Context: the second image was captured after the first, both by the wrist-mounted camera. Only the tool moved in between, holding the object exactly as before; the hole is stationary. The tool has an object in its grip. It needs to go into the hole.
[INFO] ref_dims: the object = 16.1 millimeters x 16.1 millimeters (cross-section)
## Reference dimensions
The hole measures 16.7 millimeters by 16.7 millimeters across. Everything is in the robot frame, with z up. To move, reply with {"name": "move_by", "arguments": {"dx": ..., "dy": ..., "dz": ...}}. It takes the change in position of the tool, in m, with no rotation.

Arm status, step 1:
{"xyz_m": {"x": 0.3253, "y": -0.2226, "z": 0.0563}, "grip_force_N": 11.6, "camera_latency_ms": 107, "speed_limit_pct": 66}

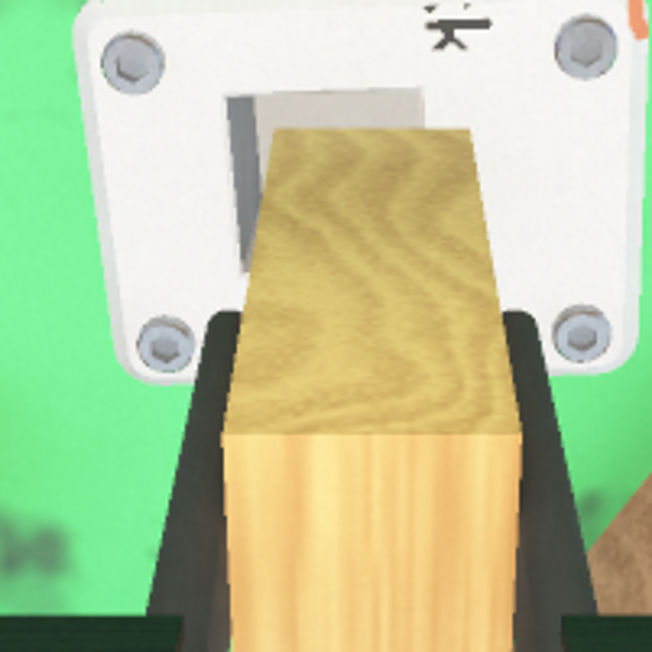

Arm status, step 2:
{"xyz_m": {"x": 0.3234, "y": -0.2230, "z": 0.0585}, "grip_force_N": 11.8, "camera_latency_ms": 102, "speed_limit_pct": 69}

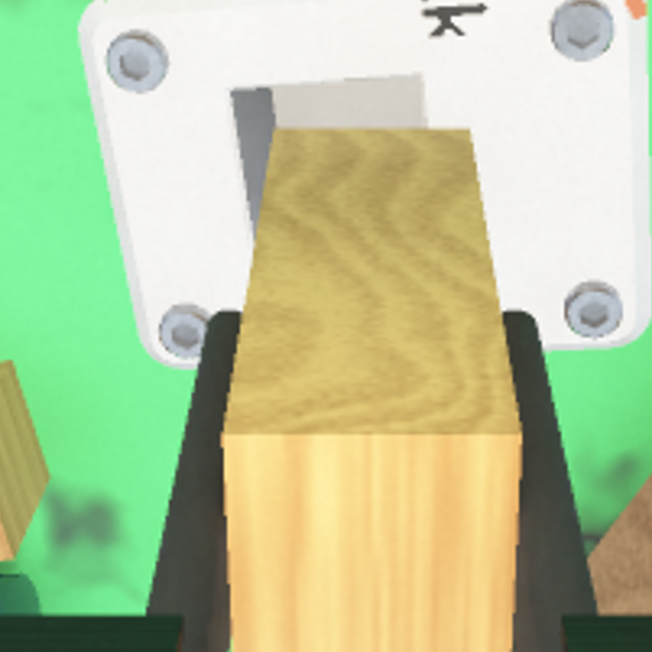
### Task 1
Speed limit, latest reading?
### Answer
69%
